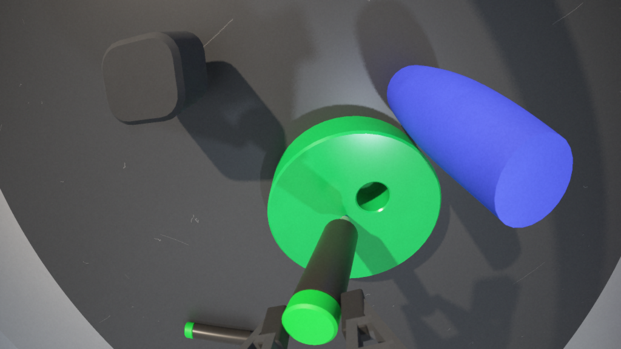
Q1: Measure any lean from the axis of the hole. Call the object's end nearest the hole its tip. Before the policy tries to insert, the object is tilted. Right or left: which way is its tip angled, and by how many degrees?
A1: Right, 9 degrees
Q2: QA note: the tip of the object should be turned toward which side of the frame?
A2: Left
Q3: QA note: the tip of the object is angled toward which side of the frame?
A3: Right
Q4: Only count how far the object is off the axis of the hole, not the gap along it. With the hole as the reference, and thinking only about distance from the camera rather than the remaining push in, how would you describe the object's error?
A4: Further from the camera than the target
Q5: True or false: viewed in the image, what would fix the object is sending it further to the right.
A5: True
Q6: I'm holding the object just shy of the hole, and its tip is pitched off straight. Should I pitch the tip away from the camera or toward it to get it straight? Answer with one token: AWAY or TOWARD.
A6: TOWARD
